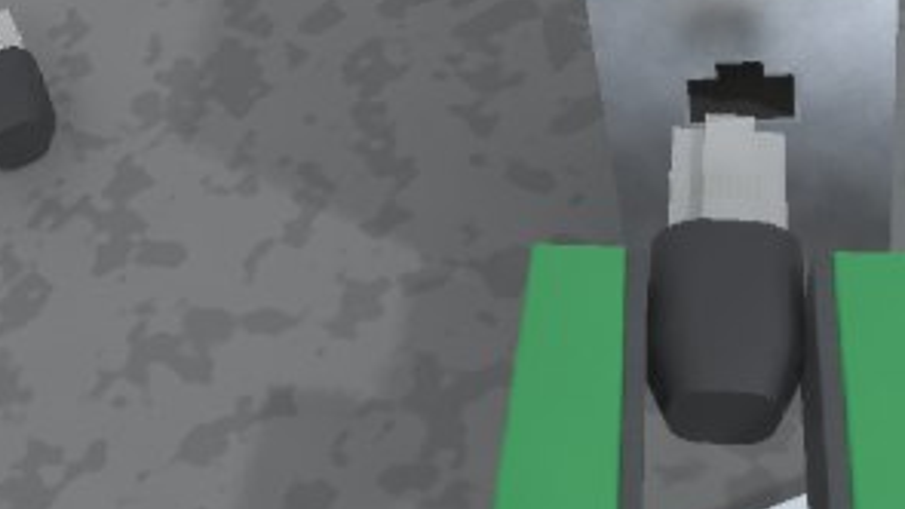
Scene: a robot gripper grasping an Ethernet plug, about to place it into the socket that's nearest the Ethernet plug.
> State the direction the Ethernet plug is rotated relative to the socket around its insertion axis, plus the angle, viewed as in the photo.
clockwise, 7°
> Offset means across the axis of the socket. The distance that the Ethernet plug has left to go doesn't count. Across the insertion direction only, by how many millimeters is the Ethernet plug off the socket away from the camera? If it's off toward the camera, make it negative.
-2.1 mm
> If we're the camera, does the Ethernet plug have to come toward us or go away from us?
away from us
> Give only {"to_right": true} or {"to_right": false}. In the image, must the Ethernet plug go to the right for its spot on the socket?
{"to_right": true}
